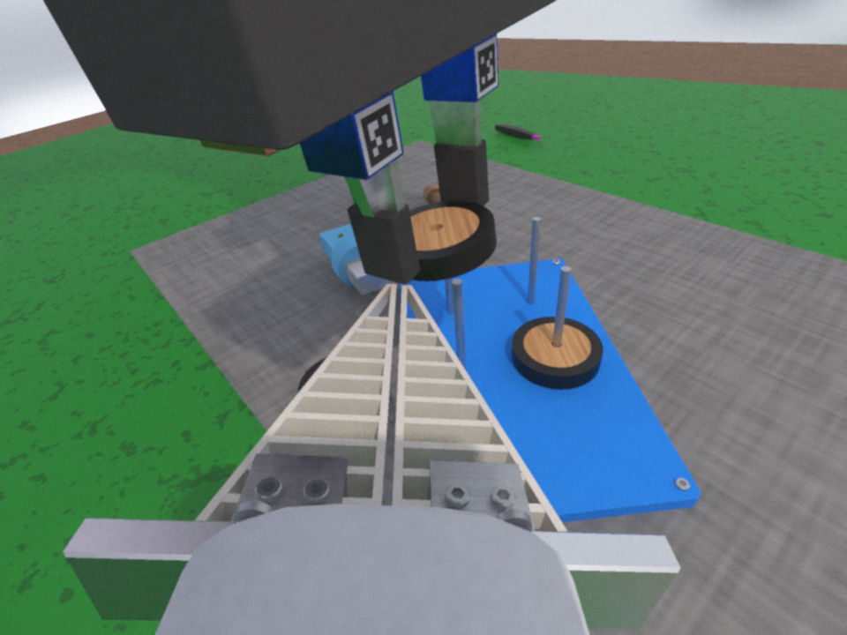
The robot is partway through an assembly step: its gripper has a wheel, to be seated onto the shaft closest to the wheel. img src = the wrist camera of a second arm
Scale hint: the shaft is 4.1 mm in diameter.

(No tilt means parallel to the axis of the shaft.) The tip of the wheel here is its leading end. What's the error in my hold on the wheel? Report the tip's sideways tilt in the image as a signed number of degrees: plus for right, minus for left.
6°
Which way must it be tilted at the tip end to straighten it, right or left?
left
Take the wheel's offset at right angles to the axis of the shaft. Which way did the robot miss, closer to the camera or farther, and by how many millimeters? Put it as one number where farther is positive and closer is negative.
-8.7 mm
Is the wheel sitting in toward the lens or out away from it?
in
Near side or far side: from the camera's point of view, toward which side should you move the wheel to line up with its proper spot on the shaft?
Far side
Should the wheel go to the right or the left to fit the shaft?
It should go to the right.
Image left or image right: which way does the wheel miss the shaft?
Image left
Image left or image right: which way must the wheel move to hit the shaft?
Image right
